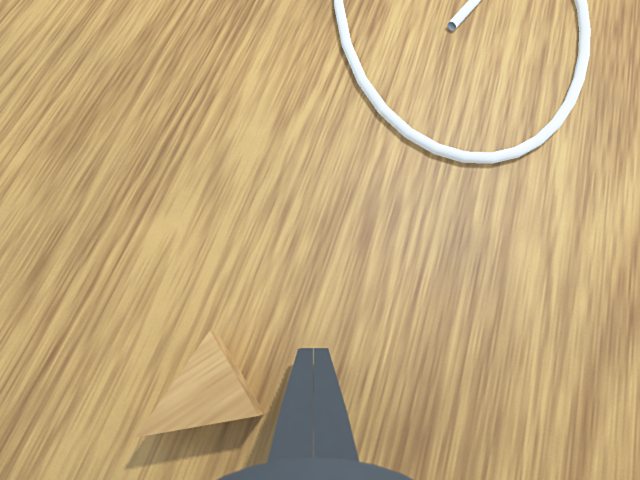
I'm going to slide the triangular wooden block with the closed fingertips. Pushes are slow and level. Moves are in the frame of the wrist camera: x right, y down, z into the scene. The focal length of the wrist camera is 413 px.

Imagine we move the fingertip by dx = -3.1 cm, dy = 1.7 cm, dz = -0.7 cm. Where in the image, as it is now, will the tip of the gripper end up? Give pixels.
[239, 404]

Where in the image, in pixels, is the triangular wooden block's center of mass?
[208, 393]

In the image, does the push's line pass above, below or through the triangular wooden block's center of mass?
Below it

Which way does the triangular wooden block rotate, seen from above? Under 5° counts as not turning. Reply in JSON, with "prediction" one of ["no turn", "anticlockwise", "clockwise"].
{"prediction": "clockwise"}

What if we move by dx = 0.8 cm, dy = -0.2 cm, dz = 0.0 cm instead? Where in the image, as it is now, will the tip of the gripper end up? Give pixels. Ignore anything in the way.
[330, 353]

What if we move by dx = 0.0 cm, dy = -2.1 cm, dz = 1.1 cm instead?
[313, 306]
